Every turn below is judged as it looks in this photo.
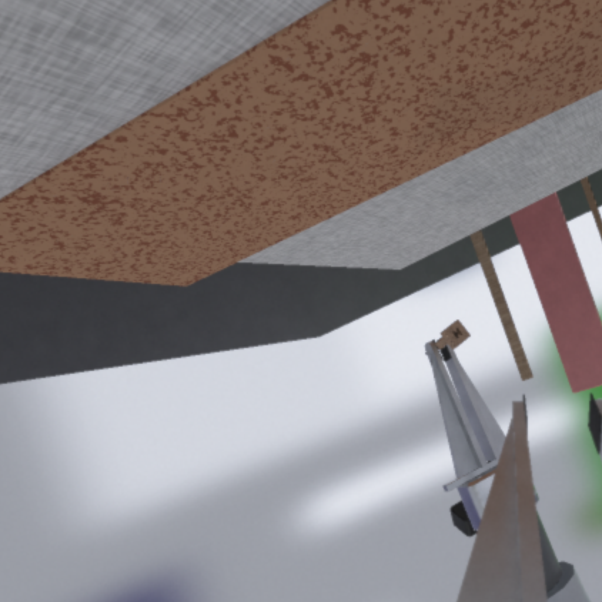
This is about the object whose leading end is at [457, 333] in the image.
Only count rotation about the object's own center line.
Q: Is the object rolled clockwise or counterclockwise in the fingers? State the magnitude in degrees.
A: counterclockwise, 19 deg
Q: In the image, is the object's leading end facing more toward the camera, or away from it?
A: toward
